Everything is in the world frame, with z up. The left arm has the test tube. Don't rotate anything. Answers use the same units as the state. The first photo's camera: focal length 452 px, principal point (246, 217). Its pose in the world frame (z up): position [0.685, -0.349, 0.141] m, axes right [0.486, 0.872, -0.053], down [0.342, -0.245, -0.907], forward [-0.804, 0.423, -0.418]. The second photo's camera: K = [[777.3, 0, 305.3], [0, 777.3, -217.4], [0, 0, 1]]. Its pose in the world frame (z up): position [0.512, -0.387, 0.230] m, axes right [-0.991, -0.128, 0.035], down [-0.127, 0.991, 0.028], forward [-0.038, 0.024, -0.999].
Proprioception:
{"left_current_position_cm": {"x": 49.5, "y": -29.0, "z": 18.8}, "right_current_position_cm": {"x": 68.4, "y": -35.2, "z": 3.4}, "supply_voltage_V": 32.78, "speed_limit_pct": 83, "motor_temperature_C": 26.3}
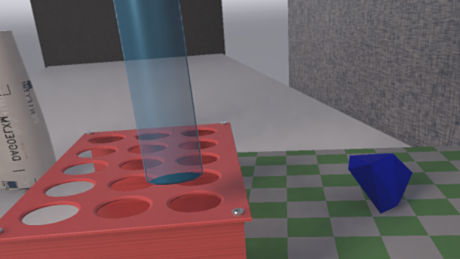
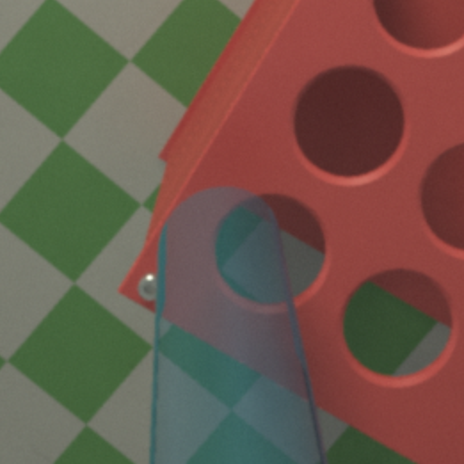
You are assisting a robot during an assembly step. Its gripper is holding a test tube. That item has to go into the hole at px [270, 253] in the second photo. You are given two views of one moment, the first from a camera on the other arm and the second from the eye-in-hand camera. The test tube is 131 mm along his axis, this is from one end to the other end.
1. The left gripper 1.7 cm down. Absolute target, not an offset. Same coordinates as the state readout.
{"x": 49.5, "y": -29.0, "z": 17.1}
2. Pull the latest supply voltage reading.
32.78 V
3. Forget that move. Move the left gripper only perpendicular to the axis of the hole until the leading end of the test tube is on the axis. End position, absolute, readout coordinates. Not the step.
{"x": 48.3, "y": -27.8, "z": 18.8}
